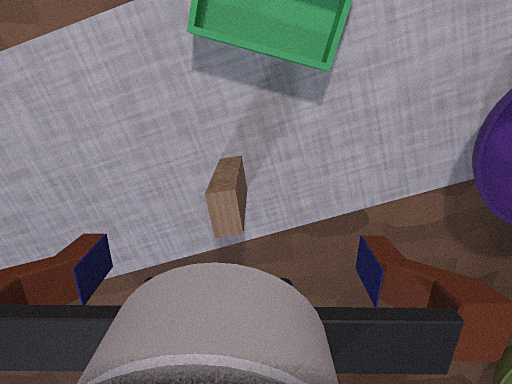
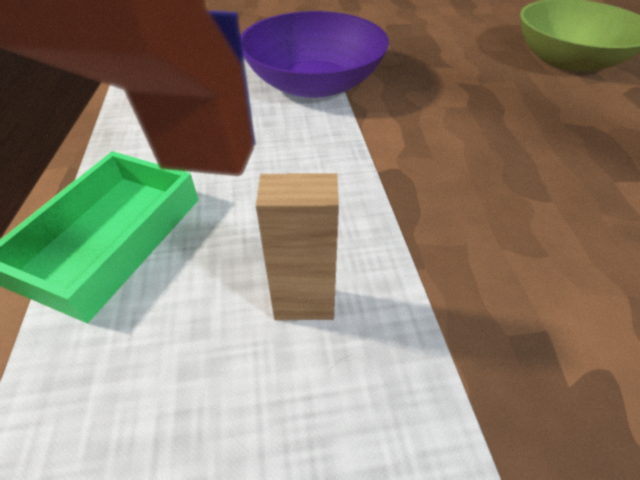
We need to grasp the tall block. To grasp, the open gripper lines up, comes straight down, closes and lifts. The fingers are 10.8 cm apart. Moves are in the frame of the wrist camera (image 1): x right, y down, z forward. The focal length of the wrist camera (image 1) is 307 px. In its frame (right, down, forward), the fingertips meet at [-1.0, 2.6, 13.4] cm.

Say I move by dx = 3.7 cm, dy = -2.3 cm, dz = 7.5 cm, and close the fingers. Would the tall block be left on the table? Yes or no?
Yes

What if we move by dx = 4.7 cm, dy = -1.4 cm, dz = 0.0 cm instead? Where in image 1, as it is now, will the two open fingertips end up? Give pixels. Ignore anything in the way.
[217, 219] and [465, 221]

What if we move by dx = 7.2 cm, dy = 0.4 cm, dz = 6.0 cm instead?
[268, 238] and [439, 239]
